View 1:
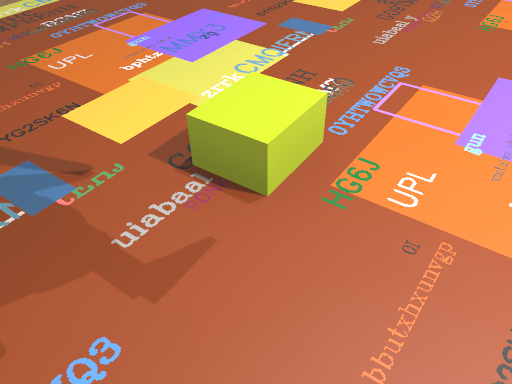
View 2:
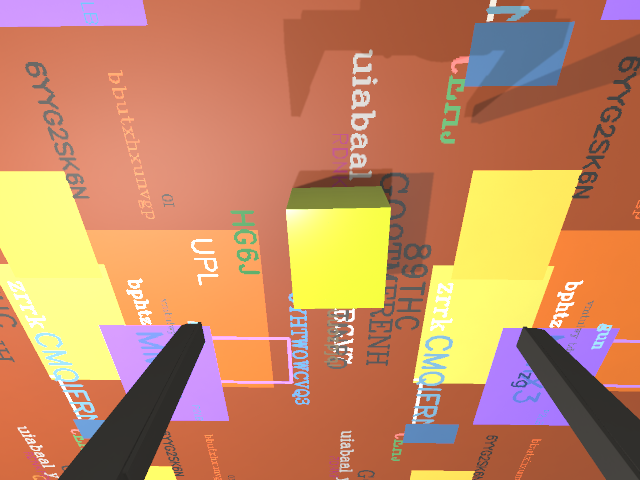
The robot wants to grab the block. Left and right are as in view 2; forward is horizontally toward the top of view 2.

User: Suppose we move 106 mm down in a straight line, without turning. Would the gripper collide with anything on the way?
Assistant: No
